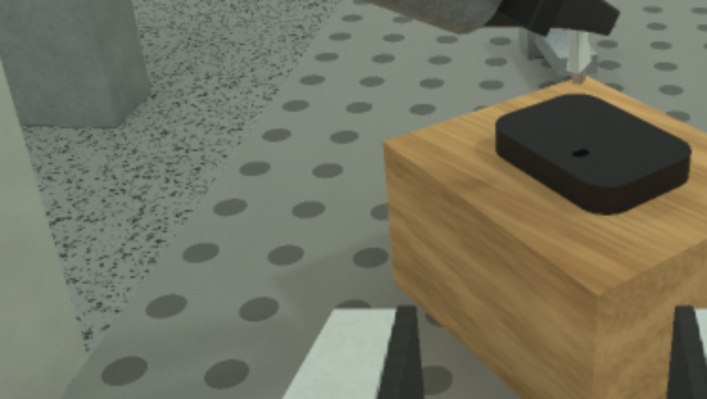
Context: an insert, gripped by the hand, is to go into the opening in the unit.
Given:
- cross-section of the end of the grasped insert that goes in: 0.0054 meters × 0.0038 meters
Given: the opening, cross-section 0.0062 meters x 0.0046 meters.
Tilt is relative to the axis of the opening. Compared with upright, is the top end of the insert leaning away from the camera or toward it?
toward
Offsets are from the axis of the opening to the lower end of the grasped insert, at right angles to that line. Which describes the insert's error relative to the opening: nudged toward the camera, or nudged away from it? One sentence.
It's nudged toward the camera.
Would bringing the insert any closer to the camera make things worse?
Yes
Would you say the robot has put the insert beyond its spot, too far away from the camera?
No
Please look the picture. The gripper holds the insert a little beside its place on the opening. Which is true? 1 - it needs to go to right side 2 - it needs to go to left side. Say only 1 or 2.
1
